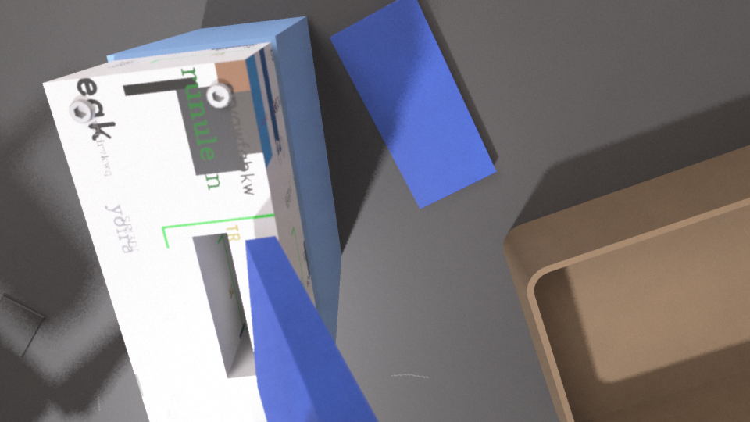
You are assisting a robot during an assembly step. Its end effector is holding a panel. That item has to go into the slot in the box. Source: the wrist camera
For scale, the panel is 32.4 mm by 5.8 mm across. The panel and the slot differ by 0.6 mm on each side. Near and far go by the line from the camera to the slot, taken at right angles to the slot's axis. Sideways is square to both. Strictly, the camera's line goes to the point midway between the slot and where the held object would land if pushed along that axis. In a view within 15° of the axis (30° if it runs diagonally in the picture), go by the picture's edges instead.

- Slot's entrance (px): [227, 309]
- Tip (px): [265, 313]
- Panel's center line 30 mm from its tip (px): [300, 405]
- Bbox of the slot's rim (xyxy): [191, 232, 259, 379]
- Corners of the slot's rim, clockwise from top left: [191, 236], [227, 232], [259, 375], [226, 379]
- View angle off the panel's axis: 30 degrees
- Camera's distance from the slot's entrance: 12.4 cm
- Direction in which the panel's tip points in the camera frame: [-0.35, -0.31, 0.89]
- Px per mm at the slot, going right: 5.0
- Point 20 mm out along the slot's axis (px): [202, 370]
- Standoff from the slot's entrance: 3 mm
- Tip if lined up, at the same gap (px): [223, 317]
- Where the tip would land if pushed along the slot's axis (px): [267, 305]
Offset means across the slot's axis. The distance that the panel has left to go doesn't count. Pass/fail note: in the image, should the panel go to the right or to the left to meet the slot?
To the left
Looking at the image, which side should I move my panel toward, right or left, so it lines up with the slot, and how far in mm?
Left, 7 mm
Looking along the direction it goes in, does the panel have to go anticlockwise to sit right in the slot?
Yes
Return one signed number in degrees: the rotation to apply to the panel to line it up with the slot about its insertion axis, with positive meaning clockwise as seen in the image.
-7
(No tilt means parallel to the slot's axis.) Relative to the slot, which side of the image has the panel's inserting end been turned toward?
Left
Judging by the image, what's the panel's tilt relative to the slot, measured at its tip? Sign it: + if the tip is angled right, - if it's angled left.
-17°
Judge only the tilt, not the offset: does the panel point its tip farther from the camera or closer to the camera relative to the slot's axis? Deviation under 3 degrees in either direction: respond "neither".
Farther
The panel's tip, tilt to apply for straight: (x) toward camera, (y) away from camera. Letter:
x
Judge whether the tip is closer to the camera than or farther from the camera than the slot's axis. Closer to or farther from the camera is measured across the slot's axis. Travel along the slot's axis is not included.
Closer
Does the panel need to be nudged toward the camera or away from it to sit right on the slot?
Away from it
